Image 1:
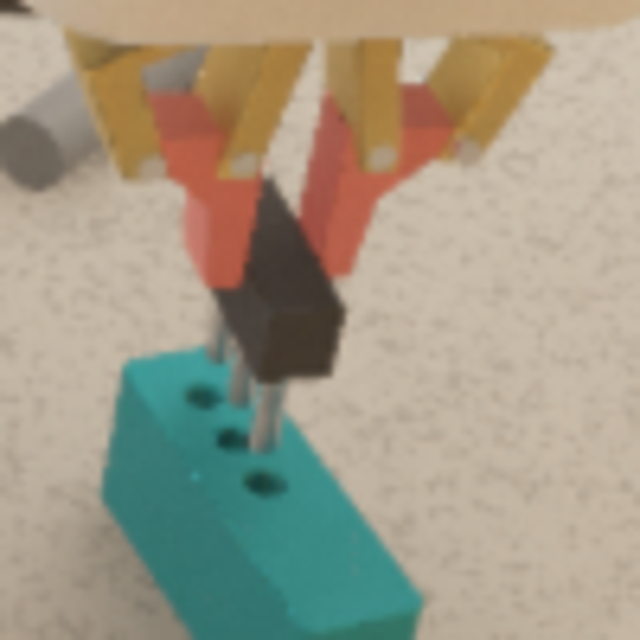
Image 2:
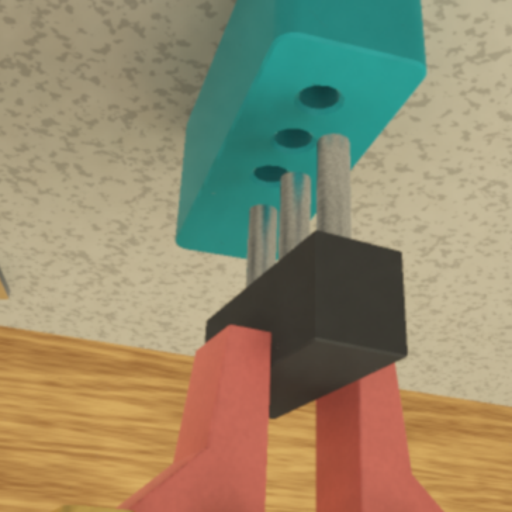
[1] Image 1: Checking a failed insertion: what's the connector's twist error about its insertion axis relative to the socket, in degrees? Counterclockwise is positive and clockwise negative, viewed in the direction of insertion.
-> -8°
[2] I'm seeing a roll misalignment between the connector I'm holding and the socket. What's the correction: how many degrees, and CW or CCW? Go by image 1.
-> 8° CCW
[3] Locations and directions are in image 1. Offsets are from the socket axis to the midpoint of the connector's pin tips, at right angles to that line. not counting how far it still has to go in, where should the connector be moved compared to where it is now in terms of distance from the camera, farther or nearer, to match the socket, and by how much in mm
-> nearer, 1 mm
